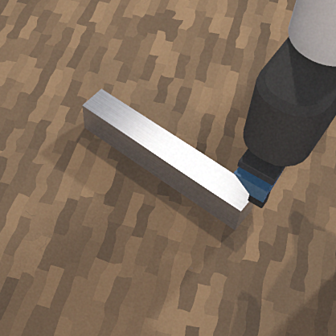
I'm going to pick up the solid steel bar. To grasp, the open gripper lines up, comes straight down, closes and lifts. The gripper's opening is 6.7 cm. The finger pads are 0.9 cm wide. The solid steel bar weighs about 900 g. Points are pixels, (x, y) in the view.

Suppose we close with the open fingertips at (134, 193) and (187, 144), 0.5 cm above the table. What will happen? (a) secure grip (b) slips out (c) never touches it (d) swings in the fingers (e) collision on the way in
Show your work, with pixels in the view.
Way in: clear.
The fingers overlap it by 2.5 cm from their tips.
Width at the pads: 2.4 cm
Once gripped, the pads press on it head-on.
Weight: about 900 g
Center of mass: (165, 156), 0.1 cm horizontally from the middle of where it's gripped
The pads can hold that.
Answer: a
